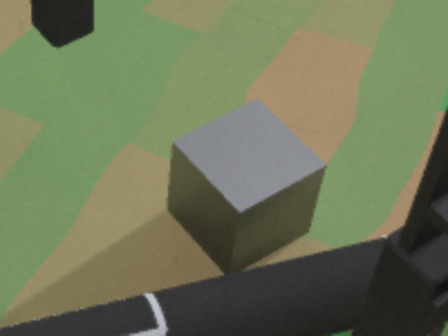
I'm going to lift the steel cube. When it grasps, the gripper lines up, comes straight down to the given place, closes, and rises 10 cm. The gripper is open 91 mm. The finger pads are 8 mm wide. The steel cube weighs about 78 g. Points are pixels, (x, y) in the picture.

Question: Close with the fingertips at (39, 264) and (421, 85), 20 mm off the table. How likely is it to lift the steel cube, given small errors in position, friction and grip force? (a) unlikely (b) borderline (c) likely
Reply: b
